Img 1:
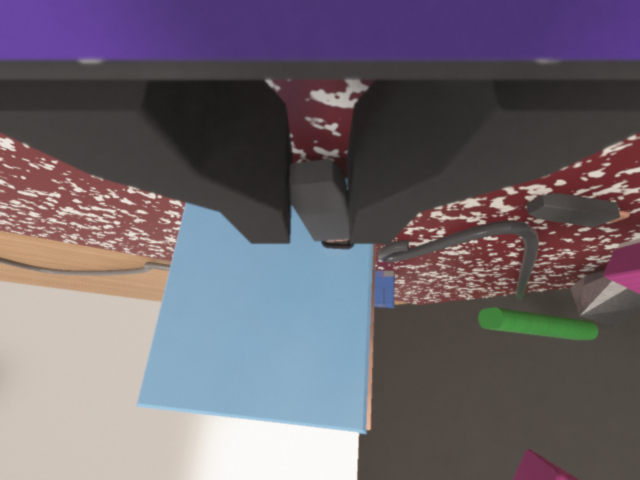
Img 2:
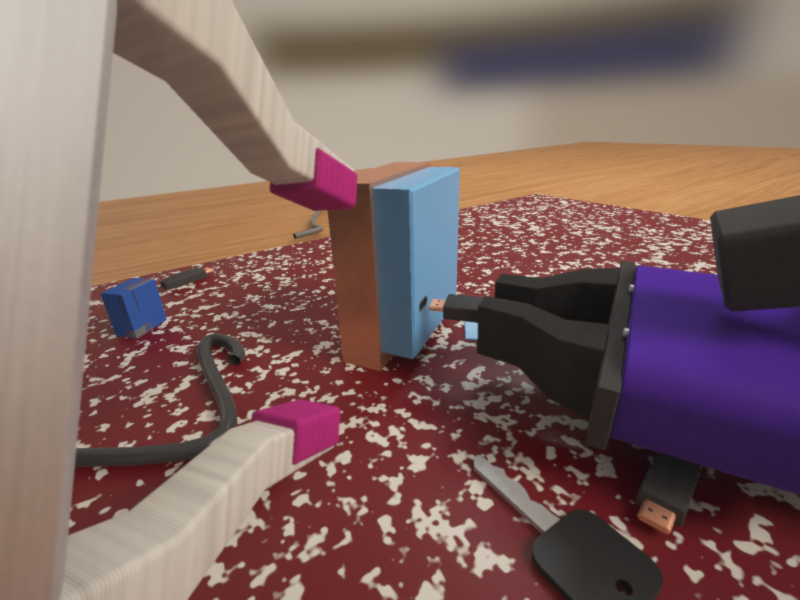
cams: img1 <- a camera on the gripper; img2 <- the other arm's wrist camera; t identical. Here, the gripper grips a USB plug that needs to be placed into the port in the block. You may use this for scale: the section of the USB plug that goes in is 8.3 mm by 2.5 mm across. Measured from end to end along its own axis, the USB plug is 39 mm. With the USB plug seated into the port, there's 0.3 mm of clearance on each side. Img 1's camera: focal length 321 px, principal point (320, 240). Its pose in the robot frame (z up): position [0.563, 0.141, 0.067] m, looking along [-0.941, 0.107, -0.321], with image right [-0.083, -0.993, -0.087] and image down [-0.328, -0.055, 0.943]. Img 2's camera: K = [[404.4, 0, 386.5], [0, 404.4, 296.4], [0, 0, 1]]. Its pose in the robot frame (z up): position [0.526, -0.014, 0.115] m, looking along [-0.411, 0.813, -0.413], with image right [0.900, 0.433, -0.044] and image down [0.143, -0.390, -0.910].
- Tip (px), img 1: (337, 237)
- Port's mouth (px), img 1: (337, 241)
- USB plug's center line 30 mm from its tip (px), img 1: (319, 193)
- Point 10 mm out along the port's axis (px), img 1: (336, 230)
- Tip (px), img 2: (430, 304)
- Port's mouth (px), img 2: (423, 303)
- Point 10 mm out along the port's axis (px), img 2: (443, 306)
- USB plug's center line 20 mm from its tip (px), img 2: (474, 309)
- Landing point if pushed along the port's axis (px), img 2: (423, 303)
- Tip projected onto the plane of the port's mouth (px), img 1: (337, 241)
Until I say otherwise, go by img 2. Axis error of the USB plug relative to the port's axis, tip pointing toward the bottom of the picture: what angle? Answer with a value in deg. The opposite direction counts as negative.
3
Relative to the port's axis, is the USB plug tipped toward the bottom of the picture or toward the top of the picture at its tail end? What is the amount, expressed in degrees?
Up, 3°
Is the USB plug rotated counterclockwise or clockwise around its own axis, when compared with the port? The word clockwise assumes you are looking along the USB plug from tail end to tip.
Counterclockwise
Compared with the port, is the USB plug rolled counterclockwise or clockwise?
Counterclockwise
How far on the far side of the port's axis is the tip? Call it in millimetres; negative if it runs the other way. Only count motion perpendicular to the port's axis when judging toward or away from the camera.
0.1
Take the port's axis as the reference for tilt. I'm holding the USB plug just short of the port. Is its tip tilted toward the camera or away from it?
Toward the camera.
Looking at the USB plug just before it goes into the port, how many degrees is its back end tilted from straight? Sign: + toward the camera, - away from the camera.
-5°
